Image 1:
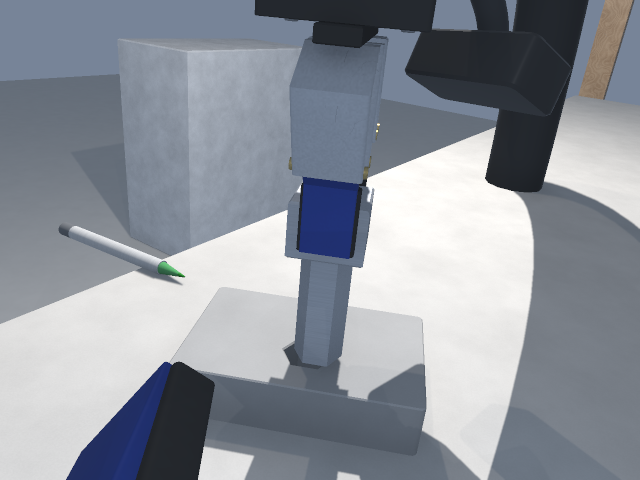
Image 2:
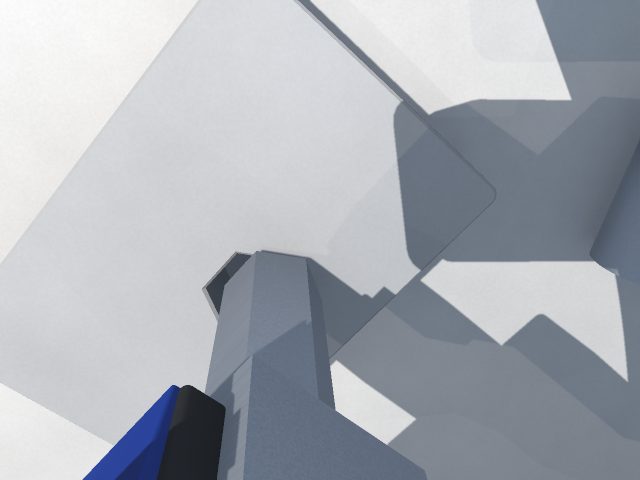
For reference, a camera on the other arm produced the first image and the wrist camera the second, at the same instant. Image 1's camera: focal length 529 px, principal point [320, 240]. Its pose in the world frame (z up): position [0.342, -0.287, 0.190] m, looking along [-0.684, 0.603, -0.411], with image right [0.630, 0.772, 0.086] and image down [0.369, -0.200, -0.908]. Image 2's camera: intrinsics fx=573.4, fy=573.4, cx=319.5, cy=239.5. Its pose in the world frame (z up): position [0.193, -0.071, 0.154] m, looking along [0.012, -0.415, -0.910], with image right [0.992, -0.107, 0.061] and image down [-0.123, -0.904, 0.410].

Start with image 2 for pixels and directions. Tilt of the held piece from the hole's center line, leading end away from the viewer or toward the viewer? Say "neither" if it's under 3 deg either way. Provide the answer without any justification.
neither
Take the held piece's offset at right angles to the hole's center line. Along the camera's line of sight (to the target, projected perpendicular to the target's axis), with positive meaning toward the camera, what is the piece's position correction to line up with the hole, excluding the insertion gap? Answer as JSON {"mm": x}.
{"mm": -3.1}
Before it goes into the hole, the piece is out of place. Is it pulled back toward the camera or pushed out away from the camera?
Pulled back
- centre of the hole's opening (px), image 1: [307, 352]
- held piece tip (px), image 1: [317, 351]
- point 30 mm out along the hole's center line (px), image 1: [312, 301]
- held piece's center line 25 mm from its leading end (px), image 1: [322, 309]
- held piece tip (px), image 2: [273, 292]
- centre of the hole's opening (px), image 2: [255, 296]
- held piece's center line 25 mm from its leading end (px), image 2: [272, 352]
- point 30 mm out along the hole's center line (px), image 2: [249, 370]
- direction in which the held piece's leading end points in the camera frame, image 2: [-0.06, -0.41, 0.91]
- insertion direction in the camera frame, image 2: [-0.06, -0.41, 0.91]
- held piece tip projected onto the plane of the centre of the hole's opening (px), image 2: [273, 286]
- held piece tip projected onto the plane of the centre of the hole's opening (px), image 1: [317, 356]
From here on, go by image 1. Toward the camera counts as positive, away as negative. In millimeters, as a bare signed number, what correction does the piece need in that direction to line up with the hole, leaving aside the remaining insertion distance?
-2.2
